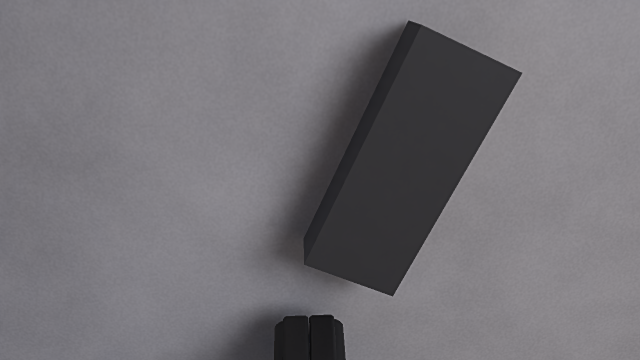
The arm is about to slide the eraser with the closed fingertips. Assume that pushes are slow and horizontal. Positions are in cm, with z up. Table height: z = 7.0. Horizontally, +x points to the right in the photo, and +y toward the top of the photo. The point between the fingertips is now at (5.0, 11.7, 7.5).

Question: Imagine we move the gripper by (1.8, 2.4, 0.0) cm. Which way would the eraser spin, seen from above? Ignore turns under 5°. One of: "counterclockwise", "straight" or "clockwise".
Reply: counterclockwise
